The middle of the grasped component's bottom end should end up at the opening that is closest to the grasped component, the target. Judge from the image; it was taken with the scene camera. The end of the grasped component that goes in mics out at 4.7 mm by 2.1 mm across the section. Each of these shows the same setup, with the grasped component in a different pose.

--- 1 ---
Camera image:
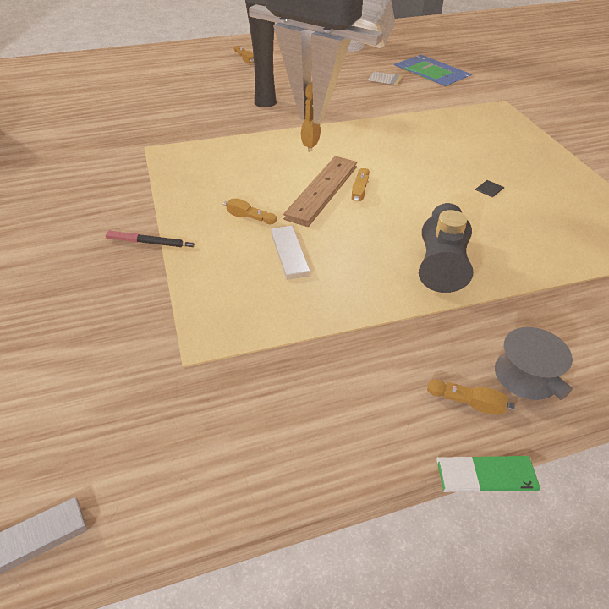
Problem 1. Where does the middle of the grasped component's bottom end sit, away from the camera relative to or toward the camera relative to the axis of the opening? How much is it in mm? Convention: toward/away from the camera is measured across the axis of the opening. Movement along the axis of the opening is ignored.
toward, 4 mm
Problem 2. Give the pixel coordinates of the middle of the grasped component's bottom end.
(310, 150)

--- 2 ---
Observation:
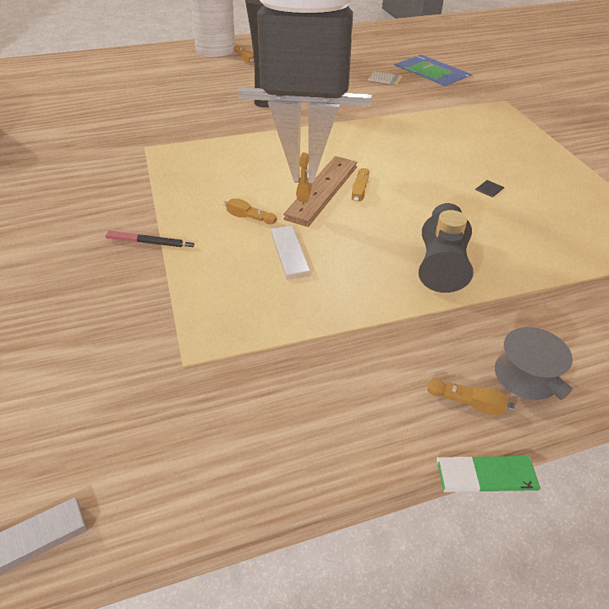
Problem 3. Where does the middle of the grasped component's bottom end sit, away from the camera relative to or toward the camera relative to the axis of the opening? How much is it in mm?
away, 1 mm
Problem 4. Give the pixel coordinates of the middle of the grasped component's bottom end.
(303, 202)
